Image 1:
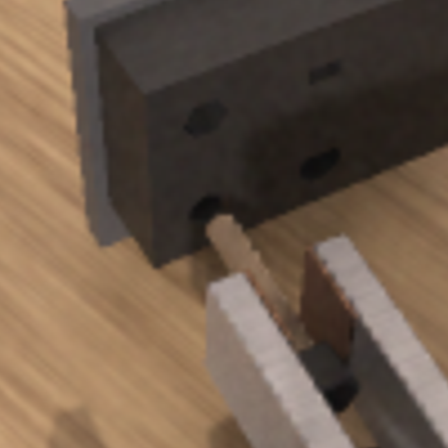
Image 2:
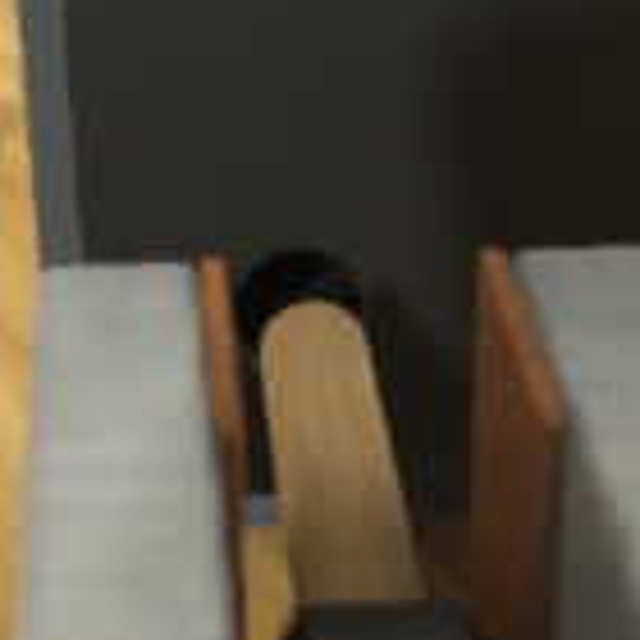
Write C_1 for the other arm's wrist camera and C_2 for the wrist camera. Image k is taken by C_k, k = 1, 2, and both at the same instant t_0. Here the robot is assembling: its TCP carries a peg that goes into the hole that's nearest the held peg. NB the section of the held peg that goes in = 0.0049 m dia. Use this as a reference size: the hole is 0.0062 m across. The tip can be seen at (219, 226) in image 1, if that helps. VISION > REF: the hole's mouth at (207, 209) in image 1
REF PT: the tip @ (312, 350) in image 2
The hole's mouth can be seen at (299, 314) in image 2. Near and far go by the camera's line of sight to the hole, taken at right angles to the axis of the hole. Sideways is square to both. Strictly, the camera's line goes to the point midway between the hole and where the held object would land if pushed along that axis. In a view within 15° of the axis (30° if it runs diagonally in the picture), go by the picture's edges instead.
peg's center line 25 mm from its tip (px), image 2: (364, 631)
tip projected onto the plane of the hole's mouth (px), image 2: (302, 316)
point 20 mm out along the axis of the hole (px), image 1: (268, 295)
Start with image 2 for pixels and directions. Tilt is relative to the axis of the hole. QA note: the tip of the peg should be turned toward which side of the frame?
Left
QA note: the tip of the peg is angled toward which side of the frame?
Right
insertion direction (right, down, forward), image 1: [-0.49, -0.73, 0.47]
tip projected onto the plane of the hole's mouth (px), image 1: (208, 209)
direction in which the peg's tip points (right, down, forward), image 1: [-0.45, -0.75, 0.48]
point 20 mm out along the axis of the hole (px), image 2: (356, 510)
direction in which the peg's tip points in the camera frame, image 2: [-0.01, -0.45, 0.89]
